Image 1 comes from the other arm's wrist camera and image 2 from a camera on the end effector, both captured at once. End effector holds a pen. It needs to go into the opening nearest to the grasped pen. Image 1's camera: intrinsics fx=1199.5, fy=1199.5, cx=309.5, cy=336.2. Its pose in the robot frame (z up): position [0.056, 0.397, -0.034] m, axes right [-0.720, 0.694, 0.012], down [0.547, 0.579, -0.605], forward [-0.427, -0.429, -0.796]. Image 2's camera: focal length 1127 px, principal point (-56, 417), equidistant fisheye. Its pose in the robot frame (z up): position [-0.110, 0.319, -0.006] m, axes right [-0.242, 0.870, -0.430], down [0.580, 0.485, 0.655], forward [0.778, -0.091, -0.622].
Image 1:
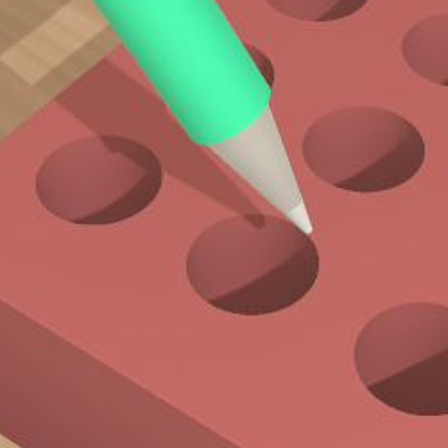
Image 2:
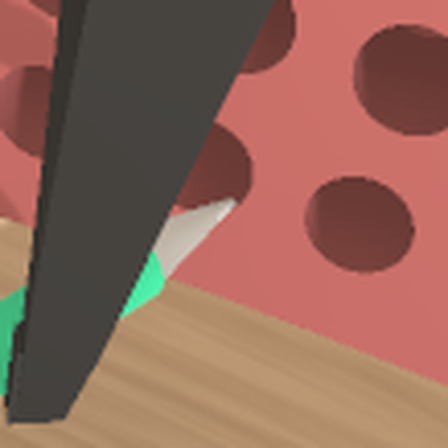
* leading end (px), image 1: (308, 230)
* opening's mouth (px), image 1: (252, 262)
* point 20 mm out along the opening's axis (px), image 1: (248, 151)
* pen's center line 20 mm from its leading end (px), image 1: (227, 109)
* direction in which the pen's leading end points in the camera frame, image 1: [0.46, 0.63, 0.63]
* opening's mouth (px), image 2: (199, 166)
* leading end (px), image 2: (232, 201)
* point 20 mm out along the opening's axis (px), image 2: (162, 235)
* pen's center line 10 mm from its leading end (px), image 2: (185, 231)
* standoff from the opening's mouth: 9.0 mm
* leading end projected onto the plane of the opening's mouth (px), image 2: (246, 171)
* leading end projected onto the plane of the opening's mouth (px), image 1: (307, 277)
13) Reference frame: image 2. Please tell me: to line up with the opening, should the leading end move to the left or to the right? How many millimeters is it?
left, 6.9 mm
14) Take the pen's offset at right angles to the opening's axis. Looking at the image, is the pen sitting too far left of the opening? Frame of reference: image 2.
No
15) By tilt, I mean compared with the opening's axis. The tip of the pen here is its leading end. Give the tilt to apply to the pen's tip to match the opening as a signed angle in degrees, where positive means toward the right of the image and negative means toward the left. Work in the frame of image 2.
-25°
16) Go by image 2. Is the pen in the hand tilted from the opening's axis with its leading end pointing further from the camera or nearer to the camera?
nearer
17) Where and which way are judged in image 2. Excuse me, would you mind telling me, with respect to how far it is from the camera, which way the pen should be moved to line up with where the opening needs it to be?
Farther from the camera
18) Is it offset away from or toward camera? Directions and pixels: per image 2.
Toward
